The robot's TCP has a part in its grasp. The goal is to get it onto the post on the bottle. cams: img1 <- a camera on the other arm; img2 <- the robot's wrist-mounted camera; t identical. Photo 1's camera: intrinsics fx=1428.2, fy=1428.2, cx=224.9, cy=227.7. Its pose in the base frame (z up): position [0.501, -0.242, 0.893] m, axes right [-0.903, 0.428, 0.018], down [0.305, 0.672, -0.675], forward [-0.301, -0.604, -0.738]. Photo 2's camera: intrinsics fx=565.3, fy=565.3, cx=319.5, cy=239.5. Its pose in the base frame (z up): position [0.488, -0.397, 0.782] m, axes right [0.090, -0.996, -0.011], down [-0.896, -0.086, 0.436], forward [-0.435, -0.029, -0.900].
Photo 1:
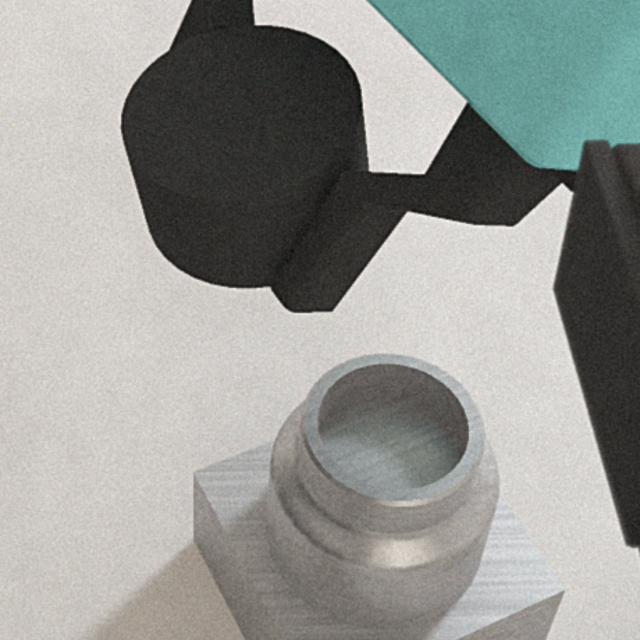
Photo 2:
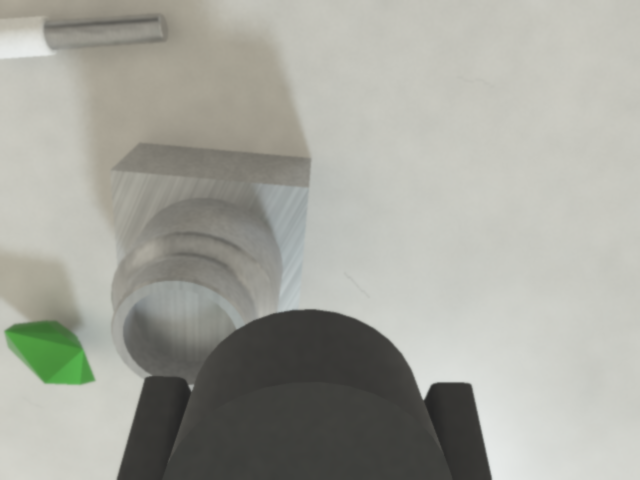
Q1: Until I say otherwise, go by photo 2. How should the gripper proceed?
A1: Tilt the part's tail end 10 degrees away from the camera, pivoting on its leading end. Move the part 28.9 mm left and 19.5 mm away from the camera. Then guide it straight on.
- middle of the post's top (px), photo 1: (393, 424)
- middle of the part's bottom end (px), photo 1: (258, 199)
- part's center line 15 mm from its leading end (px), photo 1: (247, 142)
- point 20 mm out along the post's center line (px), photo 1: (404, 361)
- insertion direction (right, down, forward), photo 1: [-0.02, 0.67, 0.74]
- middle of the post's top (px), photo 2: (180, 339)
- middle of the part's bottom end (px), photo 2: (305, 414)
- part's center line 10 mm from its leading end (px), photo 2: (306, 449)
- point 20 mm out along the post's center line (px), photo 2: (159, 393)
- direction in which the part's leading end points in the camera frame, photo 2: [-0.04, -0.29, 0.96]
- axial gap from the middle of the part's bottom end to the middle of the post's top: 38.7 mm
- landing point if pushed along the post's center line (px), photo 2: (311, 299)
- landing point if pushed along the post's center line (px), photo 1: (251, 331)
